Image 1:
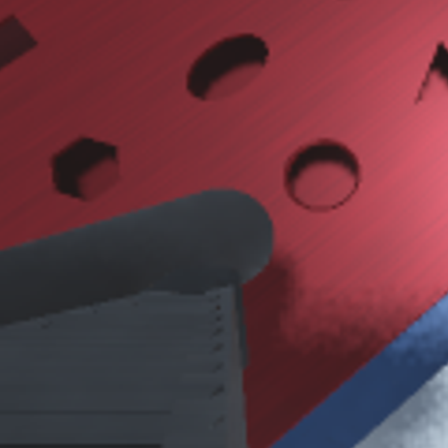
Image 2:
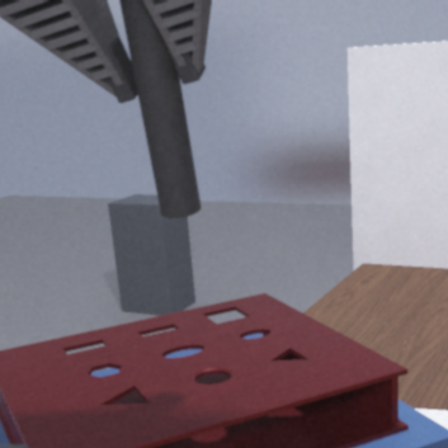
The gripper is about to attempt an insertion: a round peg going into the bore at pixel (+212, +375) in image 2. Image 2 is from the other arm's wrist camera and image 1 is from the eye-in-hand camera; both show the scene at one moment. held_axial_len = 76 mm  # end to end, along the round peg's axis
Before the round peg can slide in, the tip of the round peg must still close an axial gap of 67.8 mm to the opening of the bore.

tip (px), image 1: (220, 238)
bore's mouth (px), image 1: (322, 174)
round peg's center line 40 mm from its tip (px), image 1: (79, 305)
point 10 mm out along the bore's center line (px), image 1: (312, 170)
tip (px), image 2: (181, 210)
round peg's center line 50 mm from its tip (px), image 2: (153, 59)
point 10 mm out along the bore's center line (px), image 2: (210, 351)
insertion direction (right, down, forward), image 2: [0.07, 0.95, 0.32]
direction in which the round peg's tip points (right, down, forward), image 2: [0.12, 0.88, 0.47]
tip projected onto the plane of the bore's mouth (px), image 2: (199, 392)
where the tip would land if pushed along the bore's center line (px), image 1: (316, 245)

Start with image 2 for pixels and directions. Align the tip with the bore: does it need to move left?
no

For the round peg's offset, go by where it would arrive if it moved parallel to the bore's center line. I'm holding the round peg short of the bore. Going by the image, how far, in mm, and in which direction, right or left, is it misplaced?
5.6 mm, left

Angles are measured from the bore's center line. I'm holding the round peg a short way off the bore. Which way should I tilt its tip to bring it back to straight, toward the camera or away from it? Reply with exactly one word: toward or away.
toward

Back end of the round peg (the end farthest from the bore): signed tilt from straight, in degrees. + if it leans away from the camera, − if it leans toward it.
-9°

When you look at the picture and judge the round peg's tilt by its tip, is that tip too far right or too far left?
The tip is too far right.

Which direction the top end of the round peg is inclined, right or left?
It is inclined to the left.

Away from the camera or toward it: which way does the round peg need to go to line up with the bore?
away

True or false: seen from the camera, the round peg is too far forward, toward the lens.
True
